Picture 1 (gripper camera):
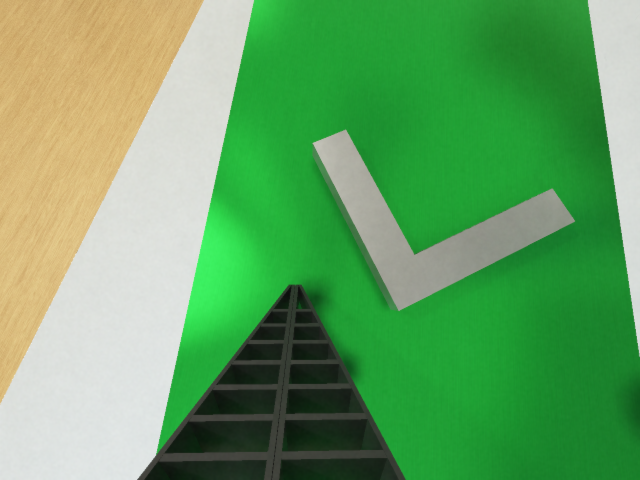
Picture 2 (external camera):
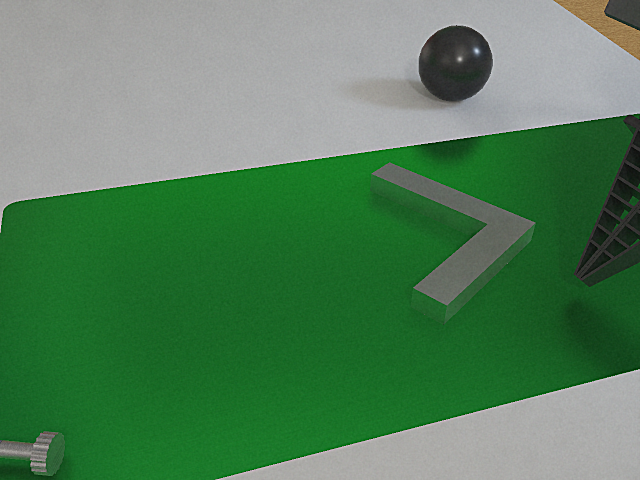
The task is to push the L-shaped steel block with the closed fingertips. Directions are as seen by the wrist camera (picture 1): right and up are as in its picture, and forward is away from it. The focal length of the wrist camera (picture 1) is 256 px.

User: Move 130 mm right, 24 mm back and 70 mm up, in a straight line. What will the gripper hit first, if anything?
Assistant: Nothing

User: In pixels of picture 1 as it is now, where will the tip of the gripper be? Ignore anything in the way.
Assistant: [561, 157]

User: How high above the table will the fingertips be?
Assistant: 53 mm
